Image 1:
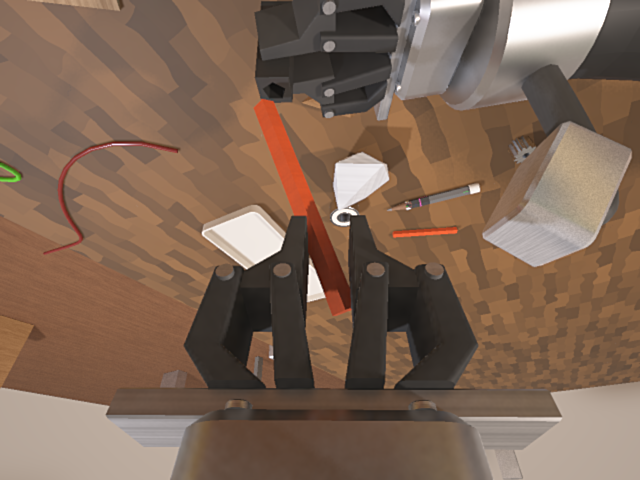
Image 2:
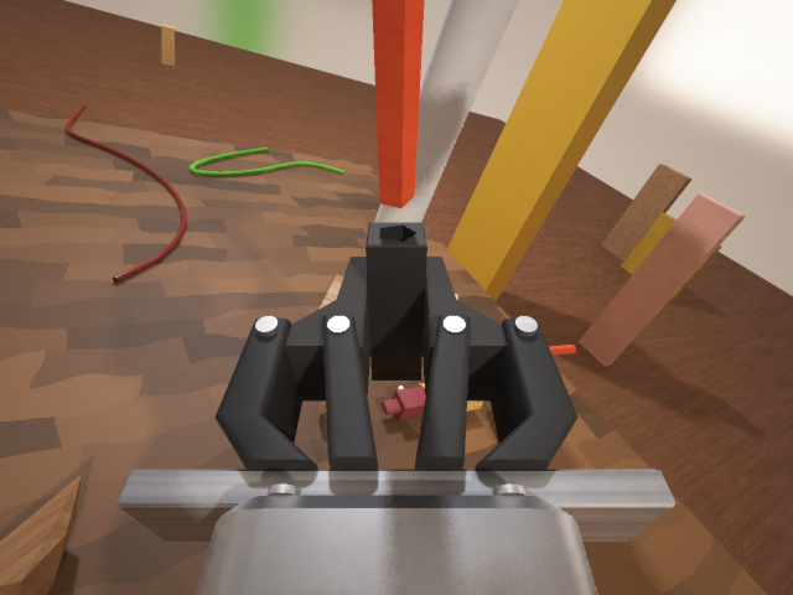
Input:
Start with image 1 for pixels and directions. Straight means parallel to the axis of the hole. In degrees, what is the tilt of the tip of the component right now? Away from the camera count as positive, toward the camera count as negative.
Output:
+5°
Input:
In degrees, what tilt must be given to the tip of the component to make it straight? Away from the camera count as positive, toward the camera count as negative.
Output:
-5°
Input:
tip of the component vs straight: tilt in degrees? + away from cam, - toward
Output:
+5°
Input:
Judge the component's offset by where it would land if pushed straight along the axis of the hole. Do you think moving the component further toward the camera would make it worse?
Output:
No
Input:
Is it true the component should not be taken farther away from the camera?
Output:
Yes
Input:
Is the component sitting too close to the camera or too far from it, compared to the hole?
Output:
Too far
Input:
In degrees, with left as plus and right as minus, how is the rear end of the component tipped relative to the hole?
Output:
-20°
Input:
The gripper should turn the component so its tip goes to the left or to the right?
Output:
So the tip goes to the right.
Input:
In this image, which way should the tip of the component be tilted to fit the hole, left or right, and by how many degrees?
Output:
Right, 20 degrees
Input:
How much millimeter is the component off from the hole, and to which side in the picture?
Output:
3.8 mm to the left
